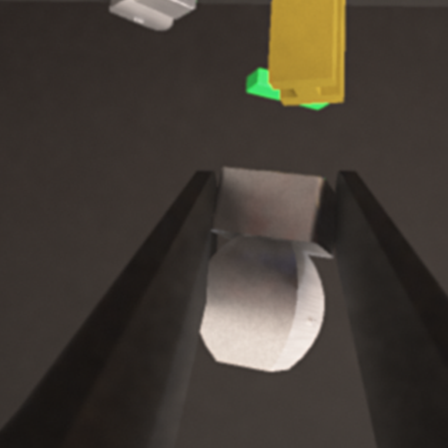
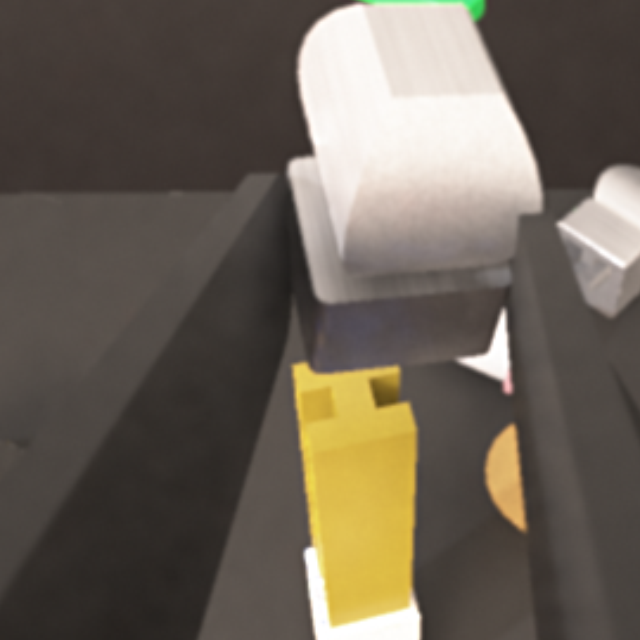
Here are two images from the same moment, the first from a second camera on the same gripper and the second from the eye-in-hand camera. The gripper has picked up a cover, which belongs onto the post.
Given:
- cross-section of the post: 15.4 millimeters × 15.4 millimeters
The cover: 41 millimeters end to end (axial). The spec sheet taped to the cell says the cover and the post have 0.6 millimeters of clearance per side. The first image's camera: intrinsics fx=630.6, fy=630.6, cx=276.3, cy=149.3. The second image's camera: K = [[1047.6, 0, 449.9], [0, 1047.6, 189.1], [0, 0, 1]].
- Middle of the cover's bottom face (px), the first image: x=283, y=184
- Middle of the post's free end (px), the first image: x=306, y=92
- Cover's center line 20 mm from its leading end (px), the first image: x=270, y=269
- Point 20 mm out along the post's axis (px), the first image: x=304, y=171
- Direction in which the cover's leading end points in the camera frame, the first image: [0.16, -0.95, 0.26]
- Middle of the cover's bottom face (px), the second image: x=384, y=293
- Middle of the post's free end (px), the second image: x=353, y=397
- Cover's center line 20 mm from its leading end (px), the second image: x=403, y=187
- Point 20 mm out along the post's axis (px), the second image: x=349, y=315
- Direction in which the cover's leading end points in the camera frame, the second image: [-0.16, 0.71, 0.69]
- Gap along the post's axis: 23.0 mm
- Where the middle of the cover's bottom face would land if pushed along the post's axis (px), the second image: x=385, y=389
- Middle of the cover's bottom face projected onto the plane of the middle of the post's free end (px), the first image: x=287, y=93

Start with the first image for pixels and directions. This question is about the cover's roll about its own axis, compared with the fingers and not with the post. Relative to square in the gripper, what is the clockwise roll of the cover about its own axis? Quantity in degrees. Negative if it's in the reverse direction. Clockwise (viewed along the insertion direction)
-15

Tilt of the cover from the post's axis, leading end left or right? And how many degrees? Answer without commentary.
7 degrees right

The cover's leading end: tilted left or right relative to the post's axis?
Right

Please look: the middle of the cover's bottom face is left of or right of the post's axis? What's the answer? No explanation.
Left

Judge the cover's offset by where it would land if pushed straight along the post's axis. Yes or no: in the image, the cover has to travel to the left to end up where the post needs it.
No

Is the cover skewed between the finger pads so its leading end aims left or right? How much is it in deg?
9 degrees right

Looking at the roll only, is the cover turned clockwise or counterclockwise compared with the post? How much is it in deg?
1 degree clockwise

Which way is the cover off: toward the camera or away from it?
Away from the camera, 1.4 mm.

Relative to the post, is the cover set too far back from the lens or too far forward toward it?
Too far back from the lens, 1.4 mm.

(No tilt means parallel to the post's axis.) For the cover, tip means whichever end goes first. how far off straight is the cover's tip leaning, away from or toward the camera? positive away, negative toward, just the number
-2°

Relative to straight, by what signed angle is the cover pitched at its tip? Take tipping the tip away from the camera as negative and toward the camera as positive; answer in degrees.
+2°

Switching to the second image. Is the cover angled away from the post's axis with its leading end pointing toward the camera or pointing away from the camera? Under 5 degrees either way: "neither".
neither

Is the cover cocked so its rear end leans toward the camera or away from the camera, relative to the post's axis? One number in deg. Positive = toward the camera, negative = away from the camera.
-1
